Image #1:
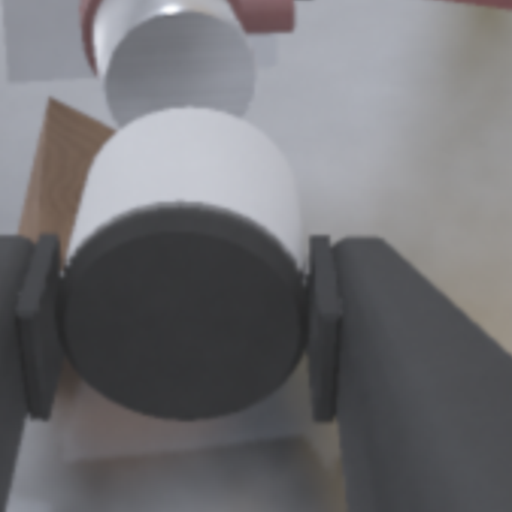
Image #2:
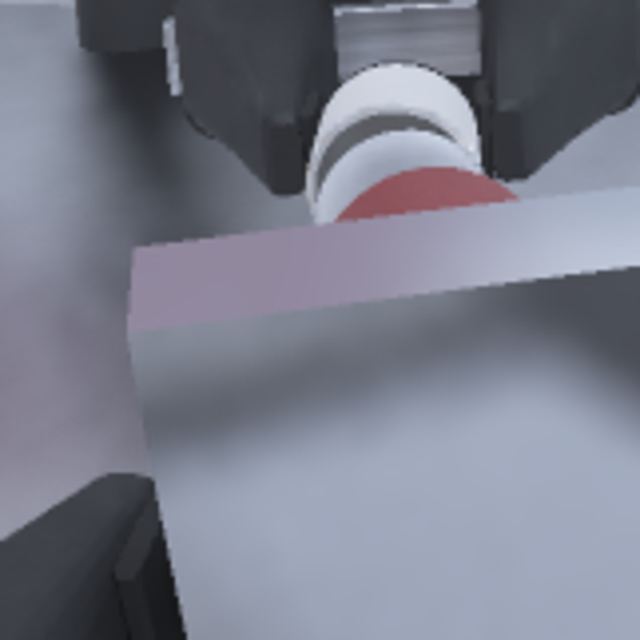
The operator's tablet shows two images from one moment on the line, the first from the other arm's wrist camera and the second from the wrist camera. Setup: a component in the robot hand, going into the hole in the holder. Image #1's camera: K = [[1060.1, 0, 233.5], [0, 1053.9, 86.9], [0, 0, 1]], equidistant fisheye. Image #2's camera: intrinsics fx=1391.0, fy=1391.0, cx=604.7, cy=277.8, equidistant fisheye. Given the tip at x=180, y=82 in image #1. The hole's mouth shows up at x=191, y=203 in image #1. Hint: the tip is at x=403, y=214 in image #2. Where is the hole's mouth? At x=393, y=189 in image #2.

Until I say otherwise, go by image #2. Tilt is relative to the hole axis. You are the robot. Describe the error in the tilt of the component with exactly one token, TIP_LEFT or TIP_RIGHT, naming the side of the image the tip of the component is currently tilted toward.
TIP_LEFT

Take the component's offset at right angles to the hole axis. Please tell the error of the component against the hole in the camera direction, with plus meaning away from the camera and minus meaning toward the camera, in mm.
-5.2 mm

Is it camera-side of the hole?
Yes.
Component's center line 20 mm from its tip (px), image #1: x=164, y=34
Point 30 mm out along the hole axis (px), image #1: x=199, y=100
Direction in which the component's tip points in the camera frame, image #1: [0.17, 0.37, -0.91]
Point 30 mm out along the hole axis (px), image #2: x=386, y=273
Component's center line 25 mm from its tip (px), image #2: x=439, y=295
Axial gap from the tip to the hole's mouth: 24.2 mm
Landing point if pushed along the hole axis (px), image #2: x=407, y=152
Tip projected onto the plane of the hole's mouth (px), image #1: x=170, y=164
